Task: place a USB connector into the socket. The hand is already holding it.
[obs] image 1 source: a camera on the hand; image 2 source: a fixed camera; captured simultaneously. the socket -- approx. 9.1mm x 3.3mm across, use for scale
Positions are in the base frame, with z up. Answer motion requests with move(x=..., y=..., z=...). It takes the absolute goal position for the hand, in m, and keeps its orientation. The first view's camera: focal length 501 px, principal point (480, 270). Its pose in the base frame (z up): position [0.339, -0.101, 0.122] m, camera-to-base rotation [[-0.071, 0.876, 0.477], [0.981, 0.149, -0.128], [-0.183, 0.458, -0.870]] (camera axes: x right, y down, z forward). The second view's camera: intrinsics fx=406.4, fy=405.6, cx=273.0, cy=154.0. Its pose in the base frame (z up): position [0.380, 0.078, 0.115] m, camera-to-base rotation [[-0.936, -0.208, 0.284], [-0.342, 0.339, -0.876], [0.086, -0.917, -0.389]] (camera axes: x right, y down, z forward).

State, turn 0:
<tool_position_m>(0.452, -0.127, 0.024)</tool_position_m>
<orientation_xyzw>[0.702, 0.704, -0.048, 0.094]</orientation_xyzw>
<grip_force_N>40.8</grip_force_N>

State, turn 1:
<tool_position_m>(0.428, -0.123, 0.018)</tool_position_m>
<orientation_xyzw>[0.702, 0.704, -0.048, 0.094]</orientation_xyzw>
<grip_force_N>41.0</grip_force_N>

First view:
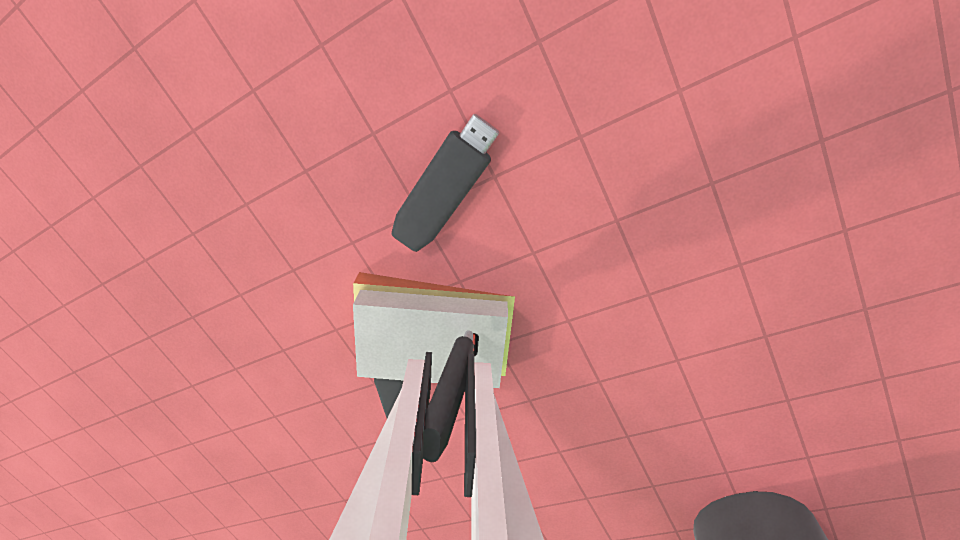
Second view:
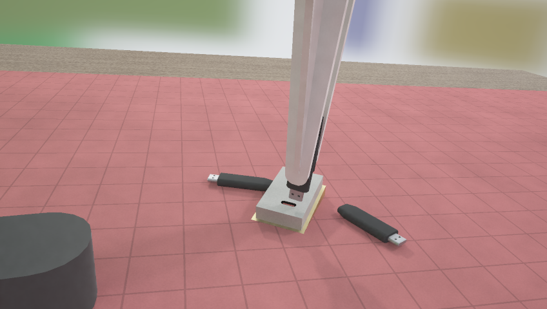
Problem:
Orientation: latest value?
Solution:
[0.702, 0.704, -0.048, 0.094]
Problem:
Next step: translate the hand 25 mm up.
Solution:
move(x=0.428, y=-0.123, z=0.043)
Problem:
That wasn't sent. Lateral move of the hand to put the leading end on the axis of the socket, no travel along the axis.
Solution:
move(x=0.431, y=-0.122, z=0.018)
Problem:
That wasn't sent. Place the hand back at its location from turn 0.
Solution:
move(x=0.452, y=-0.127, z=0.024)
